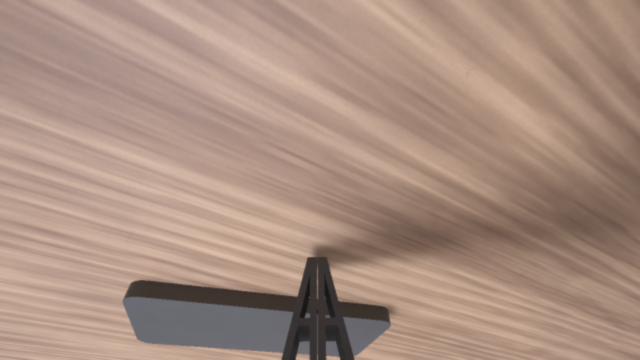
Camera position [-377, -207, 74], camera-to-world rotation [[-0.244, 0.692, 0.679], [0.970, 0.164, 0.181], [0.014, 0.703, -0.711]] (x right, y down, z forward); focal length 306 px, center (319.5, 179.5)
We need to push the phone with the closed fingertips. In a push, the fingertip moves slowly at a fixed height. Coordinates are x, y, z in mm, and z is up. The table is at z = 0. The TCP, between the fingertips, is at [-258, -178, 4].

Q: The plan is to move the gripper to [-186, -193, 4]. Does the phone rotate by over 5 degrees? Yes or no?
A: No

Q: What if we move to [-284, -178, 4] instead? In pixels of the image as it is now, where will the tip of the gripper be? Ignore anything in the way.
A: [333, 233]

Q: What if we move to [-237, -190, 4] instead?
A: [282, 285]
